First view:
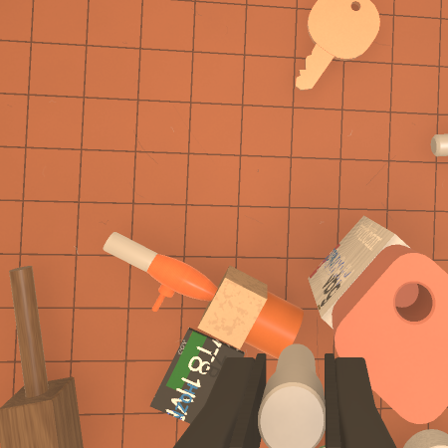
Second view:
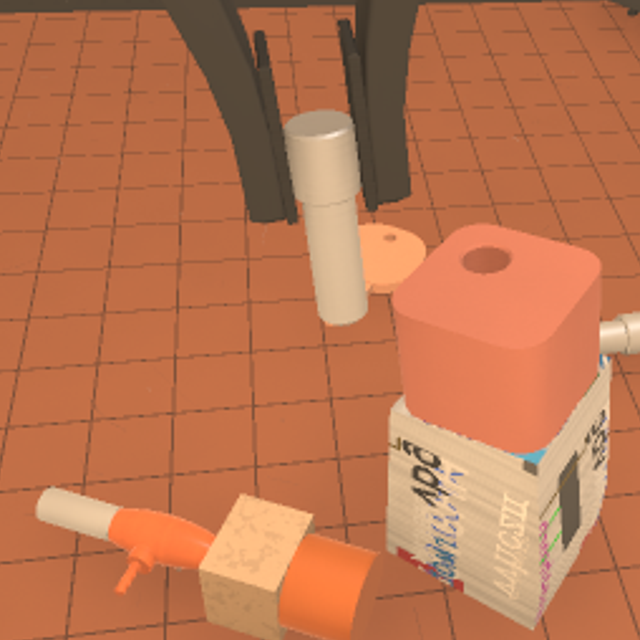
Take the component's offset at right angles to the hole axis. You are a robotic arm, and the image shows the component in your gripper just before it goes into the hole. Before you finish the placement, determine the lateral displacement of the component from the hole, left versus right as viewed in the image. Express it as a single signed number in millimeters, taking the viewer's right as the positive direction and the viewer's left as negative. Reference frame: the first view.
-29.1 mm
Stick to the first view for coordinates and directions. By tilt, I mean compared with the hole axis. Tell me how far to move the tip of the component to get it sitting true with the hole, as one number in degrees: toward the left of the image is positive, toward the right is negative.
-2°
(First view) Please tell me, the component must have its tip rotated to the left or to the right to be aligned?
To the right.
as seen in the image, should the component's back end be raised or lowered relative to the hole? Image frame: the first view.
it should be lowered.
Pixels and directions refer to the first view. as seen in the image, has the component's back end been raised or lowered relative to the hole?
it's been raised.
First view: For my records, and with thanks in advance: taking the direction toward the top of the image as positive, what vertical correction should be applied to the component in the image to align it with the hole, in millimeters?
+13.3 mm
